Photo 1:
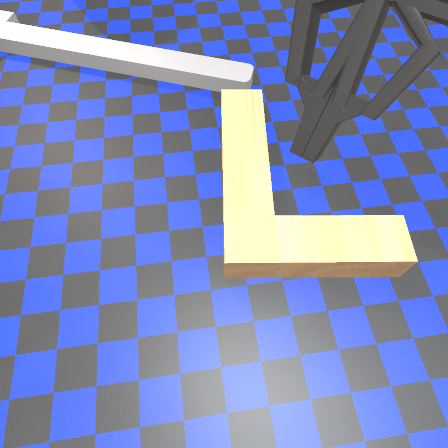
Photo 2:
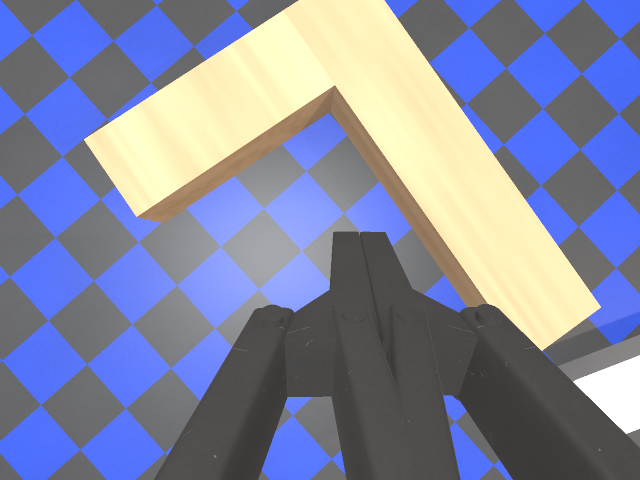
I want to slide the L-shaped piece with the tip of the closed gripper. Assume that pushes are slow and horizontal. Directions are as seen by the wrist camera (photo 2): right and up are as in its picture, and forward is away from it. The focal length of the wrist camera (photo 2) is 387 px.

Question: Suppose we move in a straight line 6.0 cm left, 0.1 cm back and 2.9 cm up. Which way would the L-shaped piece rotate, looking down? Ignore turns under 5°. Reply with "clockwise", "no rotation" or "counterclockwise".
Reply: clockwise

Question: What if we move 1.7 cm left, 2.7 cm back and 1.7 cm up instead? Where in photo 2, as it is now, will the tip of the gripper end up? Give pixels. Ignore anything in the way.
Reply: (286, 178)

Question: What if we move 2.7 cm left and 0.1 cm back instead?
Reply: (257, 258)
